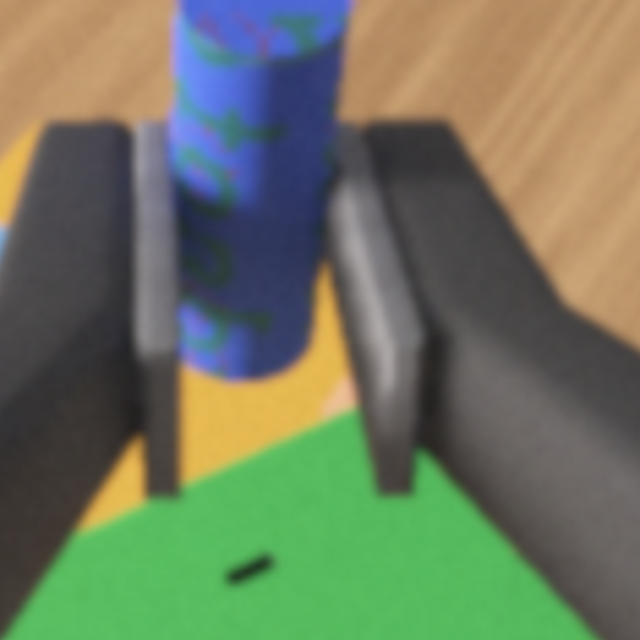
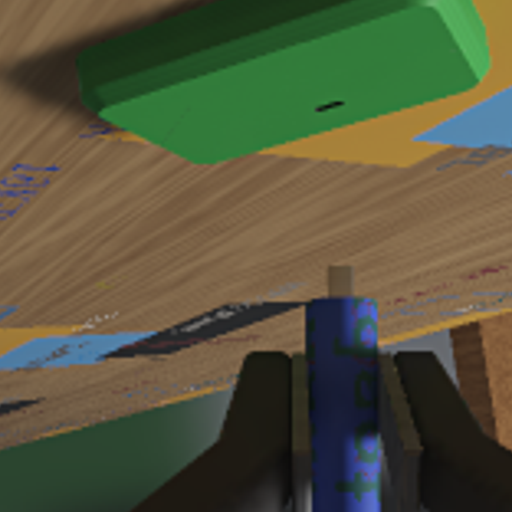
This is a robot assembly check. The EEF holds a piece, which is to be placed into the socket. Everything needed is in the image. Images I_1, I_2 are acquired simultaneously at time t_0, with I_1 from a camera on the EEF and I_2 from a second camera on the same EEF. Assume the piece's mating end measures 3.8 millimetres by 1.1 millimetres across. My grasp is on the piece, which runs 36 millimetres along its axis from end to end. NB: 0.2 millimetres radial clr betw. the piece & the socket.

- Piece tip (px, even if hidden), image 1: [238, 370]
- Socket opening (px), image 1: [250, 569]
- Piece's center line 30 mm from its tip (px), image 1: [259, 73]
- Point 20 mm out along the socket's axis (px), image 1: [221, 421]
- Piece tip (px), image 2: [340, 266]
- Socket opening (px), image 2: [329, 106]
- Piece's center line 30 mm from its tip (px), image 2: [343, 487]
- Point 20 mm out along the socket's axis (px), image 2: [352, 253]
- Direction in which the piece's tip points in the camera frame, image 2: [-0.01, -1.00, 0.08]
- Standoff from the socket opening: 20.7 mm
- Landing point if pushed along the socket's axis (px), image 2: [318, 117]
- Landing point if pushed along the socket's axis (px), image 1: [266, 527]
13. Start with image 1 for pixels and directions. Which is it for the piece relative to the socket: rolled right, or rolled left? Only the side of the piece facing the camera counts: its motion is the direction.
Left
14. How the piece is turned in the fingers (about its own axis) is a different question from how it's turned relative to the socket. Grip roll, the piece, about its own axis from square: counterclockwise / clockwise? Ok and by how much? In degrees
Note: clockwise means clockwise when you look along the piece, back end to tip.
Hard to tell from this view: somewhere between 16.0° clockwise and 14.0° counterclockwise. A closer look or another angle would help.
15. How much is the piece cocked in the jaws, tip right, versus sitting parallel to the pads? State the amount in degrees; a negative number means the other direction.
0.0
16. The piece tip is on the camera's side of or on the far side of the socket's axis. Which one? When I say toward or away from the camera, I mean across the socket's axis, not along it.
Far side
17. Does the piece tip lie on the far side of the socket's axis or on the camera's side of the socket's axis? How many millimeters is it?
Far side, 3.4 mm
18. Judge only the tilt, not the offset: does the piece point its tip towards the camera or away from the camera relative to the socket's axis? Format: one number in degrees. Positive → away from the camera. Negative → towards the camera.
3.1
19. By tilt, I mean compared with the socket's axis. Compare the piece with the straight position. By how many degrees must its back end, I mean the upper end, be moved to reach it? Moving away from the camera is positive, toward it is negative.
+3.1°
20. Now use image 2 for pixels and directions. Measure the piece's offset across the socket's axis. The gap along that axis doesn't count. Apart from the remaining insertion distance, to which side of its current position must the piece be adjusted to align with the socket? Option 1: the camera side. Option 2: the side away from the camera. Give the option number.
1
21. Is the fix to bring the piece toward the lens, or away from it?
Toward the lens, 3.5 mm.
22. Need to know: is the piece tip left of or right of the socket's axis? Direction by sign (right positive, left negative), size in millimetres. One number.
-1.8
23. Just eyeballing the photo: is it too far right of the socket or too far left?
It's too far left.
